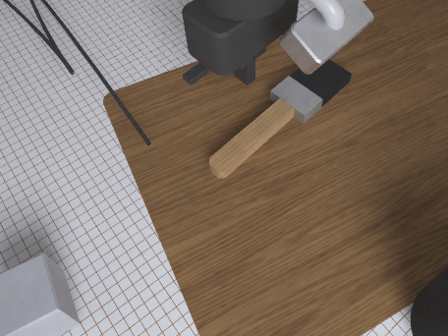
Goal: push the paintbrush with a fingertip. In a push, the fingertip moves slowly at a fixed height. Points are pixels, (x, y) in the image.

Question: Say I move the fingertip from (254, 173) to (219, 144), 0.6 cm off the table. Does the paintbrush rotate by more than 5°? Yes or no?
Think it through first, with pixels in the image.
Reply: In the image, it goes mostly left.
The center of mass is at (289, 105).
The push's line passes below the center of mass.
Pushing left, below the center of mass, turns it clockwise.
Answer: Yes
